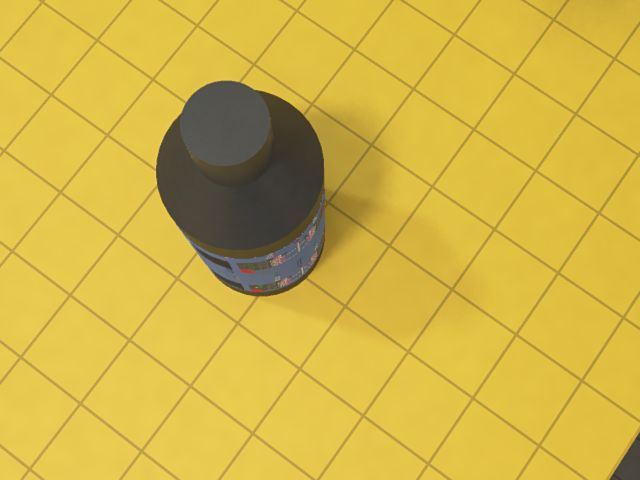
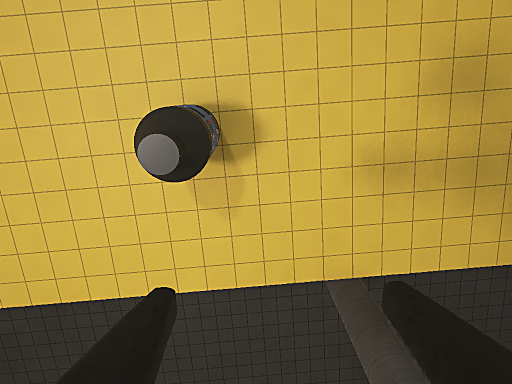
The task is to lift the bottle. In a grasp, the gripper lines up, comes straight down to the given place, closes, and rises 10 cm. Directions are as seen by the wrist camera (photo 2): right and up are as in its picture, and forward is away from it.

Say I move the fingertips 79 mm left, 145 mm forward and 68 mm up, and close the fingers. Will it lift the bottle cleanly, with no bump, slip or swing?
Yes

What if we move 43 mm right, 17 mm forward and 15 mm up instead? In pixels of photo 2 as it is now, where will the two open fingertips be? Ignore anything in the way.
(307, 246) and (483, 242)

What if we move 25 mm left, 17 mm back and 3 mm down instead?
(67, 334) and (312, 326)

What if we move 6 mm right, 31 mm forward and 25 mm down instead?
(207, 340) and (368, 335)

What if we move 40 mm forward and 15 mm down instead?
(197, 308) and (348, 304)
